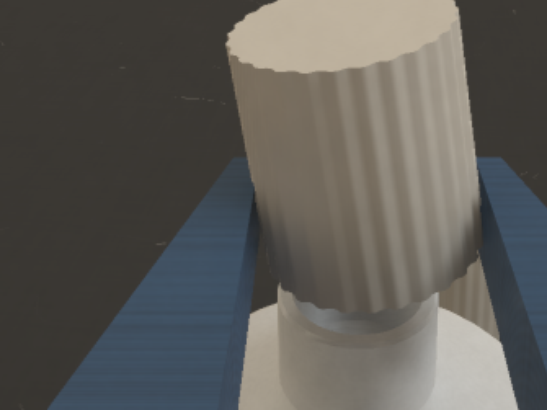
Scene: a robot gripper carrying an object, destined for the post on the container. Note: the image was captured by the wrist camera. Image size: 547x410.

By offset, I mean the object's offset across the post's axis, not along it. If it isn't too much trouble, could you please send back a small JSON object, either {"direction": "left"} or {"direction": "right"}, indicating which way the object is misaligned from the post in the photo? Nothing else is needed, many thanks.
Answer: {"direction": "right"}

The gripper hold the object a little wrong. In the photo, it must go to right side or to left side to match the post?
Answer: Left side

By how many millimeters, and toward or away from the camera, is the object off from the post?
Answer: 8 mm toward the camera.

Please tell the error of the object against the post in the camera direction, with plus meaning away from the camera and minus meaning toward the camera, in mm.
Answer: -8 mm

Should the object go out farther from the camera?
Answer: Yes

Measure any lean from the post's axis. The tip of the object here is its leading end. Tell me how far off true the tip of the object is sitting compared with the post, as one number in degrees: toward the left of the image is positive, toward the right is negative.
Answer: -8°

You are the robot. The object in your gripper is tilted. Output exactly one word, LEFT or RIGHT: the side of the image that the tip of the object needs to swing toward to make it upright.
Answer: LEFT
